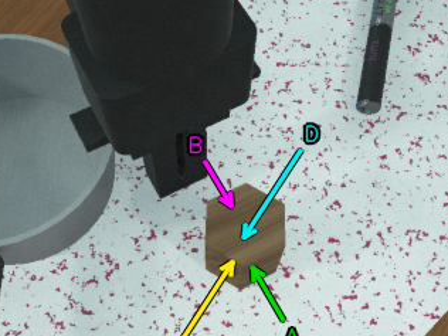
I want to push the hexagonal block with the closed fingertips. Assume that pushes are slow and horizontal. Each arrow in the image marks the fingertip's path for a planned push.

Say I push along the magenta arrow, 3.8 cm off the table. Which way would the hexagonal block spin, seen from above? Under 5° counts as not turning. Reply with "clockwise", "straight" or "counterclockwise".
straight
